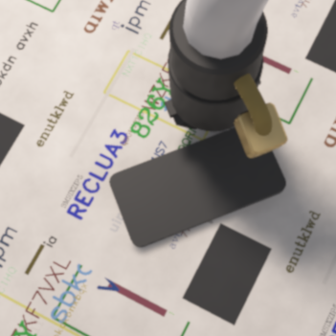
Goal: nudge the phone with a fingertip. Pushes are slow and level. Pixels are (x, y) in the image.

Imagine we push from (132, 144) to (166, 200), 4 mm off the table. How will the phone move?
It slides, and turns counterclockwise by about 25° (seen from above).

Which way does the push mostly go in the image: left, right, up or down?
down
